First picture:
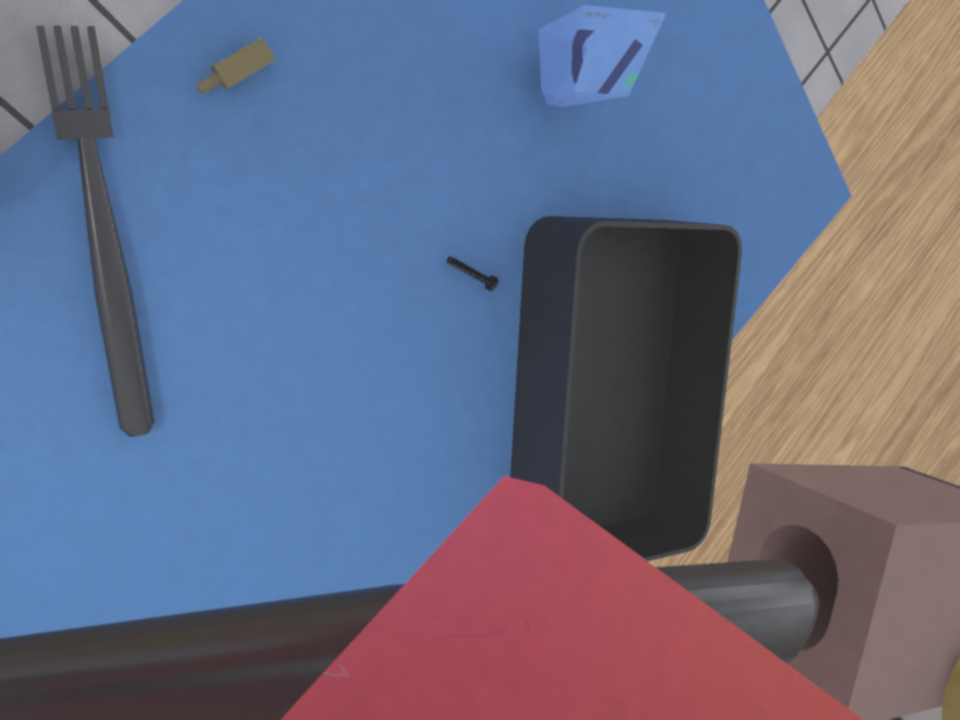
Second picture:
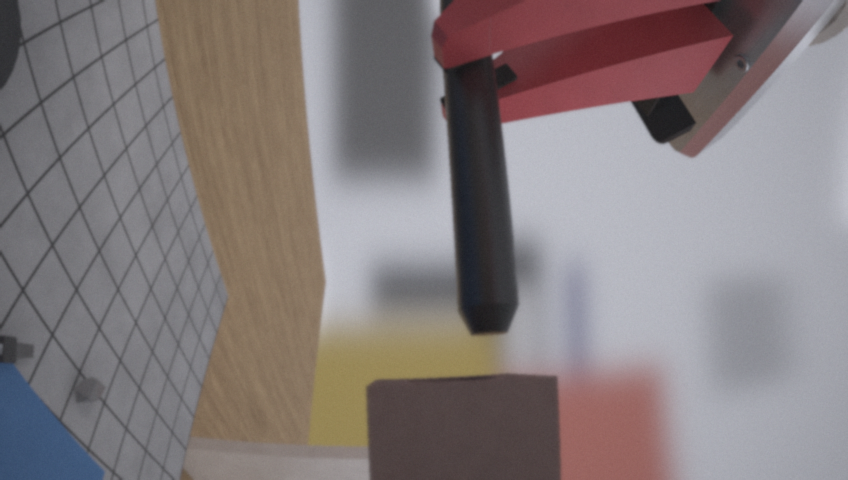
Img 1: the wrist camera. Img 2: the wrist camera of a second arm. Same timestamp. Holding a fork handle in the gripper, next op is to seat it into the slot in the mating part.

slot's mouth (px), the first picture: [792, 587]
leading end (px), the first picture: [798, 608]
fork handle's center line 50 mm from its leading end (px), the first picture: [457, 648]
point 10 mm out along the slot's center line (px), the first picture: [742, 591]
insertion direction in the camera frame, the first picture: [0.86, 0.08, 0.50]
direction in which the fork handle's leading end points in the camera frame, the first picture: [0.86, 0.08, 0.50]
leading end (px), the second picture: [489, 334]
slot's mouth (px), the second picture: [451, 379]
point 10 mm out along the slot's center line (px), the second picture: [448, 314]
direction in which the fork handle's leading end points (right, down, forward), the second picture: [0.04, 0.97, -0.25]
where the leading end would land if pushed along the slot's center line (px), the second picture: [491, 376]
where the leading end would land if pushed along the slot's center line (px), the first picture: [831, 604]
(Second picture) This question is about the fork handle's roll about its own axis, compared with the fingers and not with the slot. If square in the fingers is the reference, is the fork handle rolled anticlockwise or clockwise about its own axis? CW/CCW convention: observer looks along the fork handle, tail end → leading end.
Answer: anticlockwise
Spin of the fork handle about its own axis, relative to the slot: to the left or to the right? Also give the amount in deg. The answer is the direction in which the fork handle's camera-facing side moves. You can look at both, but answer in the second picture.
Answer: left, 3 degrees
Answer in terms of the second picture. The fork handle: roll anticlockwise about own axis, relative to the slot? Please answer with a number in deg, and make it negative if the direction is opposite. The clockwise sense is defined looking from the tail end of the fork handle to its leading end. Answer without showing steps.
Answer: -3
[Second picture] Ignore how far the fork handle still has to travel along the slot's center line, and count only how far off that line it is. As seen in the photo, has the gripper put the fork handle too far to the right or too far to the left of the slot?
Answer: It has put it too far to the right.
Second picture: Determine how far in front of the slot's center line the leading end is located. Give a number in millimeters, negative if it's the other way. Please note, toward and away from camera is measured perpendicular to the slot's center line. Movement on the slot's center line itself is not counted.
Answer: -1.4
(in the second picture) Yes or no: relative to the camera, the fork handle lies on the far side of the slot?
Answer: Yes
